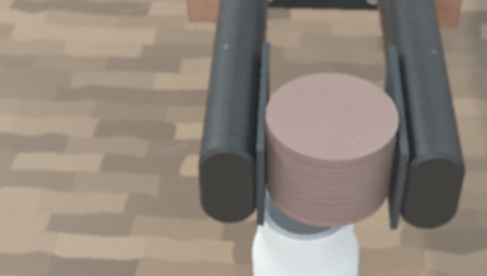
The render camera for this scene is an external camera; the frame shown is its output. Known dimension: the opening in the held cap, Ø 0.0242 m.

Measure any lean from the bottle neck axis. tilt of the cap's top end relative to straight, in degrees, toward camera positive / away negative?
-3°

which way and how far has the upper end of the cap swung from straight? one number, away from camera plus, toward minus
+3°

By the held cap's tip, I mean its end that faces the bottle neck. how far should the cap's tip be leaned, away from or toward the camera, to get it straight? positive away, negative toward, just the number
+3°

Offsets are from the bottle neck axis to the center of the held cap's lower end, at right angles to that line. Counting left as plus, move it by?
4.8 mm

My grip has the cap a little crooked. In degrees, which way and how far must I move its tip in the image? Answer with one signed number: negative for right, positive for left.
-2°

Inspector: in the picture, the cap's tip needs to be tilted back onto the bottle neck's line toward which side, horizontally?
Right

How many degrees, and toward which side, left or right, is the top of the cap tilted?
2 degrees, right
